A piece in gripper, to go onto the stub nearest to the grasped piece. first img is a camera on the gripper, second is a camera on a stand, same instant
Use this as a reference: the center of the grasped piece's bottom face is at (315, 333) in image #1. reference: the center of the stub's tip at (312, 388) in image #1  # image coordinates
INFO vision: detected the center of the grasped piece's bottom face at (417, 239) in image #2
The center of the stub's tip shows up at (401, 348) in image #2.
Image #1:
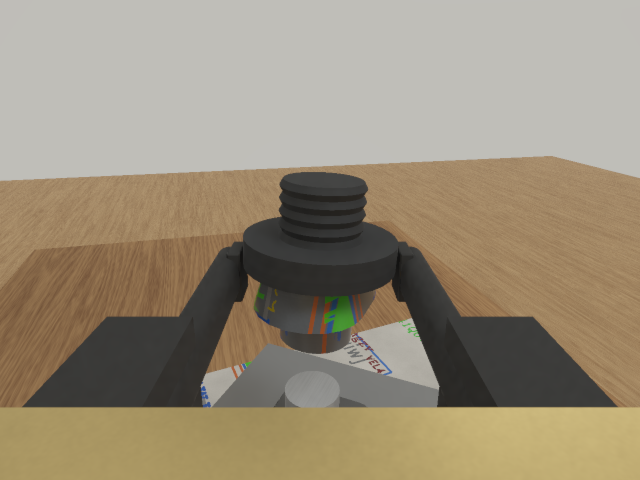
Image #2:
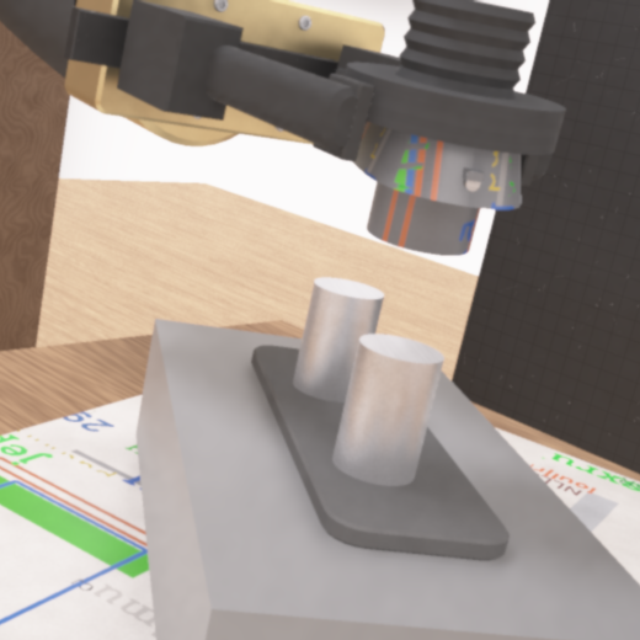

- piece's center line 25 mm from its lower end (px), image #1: (318, 277)
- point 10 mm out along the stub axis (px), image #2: (409, 314)
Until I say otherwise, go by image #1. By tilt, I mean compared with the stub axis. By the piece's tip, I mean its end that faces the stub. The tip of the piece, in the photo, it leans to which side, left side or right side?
left
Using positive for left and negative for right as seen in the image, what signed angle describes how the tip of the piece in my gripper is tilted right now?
2°
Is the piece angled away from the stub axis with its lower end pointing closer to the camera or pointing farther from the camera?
closer
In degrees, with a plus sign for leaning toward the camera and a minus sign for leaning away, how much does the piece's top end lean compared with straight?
-3°
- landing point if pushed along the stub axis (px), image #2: (392, 344)
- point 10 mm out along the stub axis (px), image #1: (312, 370)
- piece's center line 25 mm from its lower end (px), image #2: (439, 150)
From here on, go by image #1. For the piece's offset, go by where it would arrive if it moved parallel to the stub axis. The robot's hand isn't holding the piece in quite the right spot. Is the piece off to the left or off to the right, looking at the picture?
It's off to the right.
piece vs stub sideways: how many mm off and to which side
1.0 mm, right
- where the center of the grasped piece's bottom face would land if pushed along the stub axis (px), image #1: (314, 393)
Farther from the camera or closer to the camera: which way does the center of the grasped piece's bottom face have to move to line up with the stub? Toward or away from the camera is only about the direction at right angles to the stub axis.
farther
